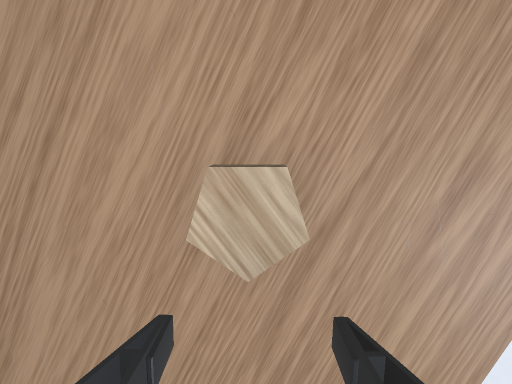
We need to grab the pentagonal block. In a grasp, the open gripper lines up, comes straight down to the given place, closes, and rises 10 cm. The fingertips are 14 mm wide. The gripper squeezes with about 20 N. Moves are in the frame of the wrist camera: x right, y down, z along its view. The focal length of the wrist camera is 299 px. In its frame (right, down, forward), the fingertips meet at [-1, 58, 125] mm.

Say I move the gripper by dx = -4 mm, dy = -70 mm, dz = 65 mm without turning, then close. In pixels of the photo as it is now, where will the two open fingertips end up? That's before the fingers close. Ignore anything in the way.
[195, 172] and [300, 173]

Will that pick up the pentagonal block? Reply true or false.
true

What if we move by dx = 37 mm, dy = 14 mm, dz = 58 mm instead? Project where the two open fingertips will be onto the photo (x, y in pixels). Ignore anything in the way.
[260, 309] and [368, 310]

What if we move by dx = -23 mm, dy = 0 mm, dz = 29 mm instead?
[144, 304] and [273, 305]

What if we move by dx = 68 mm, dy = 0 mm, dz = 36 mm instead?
[319, 299] and [442, 300]

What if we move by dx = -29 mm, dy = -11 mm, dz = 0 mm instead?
[104, 304] and [263, 306]

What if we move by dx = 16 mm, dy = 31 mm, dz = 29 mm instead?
[220, 364] and [349, 365]

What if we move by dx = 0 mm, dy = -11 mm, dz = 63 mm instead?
[201, 266] and [306, 268]
